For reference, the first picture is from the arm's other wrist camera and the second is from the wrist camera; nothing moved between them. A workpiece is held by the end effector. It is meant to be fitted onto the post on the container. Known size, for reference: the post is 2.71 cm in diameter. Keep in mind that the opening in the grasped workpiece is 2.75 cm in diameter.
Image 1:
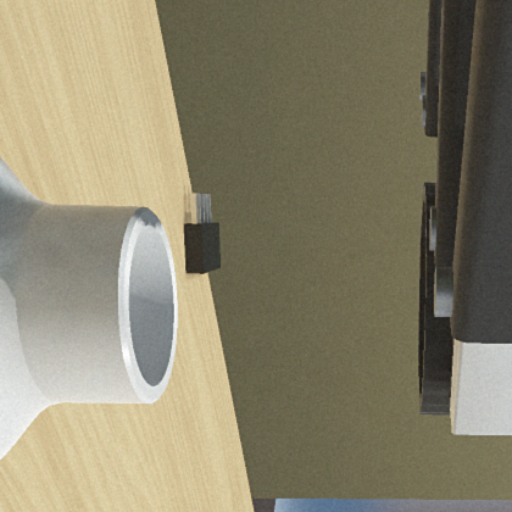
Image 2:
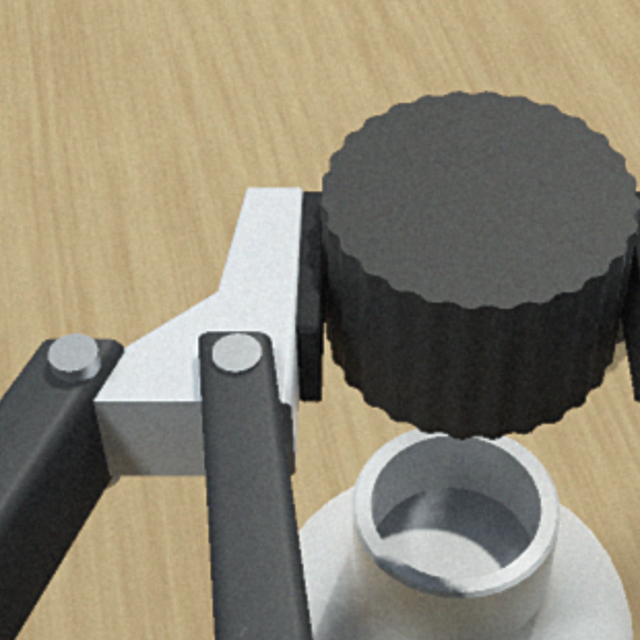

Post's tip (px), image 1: (153, 306)
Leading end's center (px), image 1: (421, 300)
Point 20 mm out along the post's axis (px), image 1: (298, 309)
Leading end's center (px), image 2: (470, 323)
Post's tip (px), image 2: (455, 504)
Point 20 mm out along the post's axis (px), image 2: (462, 408)
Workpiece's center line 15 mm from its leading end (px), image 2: (477, 227)
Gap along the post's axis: 37.4 mm
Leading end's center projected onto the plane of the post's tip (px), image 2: (456, 515)
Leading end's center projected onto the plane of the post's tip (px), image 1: (151, 294)
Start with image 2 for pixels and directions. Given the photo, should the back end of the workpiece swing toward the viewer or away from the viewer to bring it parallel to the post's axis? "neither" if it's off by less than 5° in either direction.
neither
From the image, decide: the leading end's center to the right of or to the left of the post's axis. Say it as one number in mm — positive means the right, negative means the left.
+0.2
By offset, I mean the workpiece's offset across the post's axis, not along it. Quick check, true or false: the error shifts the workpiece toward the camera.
True
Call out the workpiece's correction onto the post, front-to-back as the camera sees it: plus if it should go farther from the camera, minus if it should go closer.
+1.8 mm
